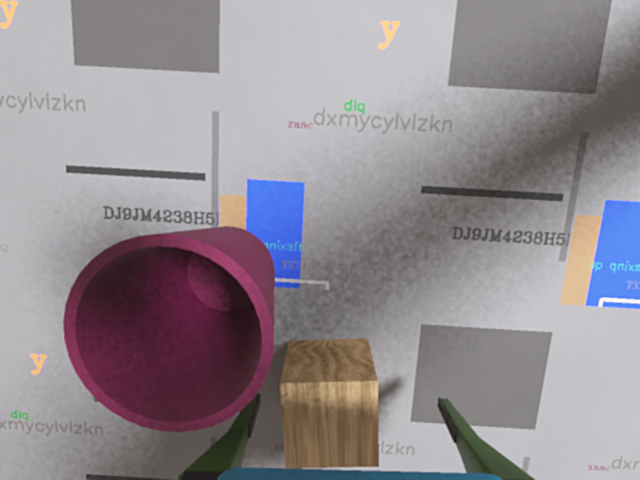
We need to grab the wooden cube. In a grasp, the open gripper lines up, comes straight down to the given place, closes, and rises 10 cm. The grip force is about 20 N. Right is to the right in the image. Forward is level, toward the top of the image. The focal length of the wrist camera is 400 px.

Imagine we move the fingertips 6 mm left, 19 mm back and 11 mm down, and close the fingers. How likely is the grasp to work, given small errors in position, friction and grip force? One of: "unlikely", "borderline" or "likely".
likely

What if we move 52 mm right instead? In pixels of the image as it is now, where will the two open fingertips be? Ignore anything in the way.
[384, 399] and [563, 403]

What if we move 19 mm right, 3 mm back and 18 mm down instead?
[307, 382] and [467, 385]

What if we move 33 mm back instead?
[262, 467] and [433, 472]
